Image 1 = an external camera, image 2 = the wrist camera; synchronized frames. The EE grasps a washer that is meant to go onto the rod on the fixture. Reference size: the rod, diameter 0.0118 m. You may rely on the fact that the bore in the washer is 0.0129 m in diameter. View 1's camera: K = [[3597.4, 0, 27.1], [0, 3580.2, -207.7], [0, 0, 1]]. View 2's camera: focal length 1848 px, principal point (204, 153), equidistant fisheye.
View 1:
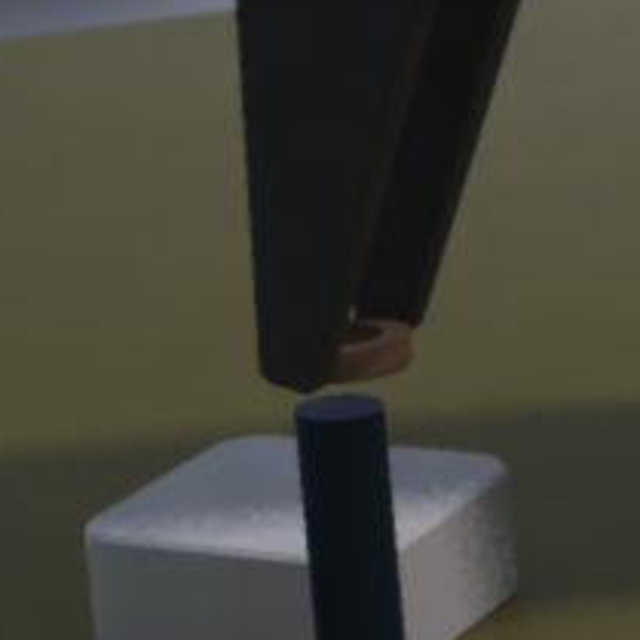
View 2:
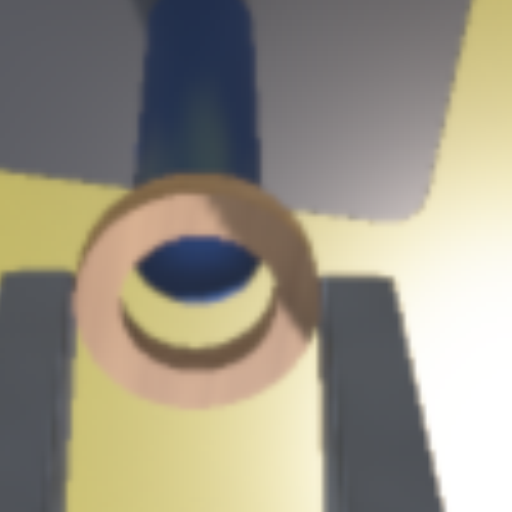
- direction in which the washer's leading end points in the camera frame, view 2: [-0.04, -0.41, 0.91]
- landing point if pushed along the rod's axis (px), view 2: (197, 249)
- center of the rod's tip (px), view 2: (197, 246)
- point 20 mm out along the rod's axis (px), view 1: (325, 257)
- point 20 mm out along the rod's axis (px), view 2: (195, 373)
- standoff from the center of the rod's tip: 5.4 mm
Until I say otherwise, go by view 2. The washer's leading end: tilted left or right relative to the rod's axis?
left
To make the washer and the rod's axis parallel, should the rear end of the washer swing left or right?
left
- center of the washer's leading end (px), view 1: (337, 367)
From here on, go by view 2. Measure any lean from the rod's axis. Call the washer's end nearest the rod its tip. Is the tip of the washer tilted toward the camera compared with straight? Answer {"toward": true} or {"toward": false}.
{"toward": false}
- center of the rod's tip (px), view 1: (338, 406)
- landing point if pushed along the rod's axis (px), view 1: (340, 407)
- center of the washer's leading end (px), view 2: (196, 280)
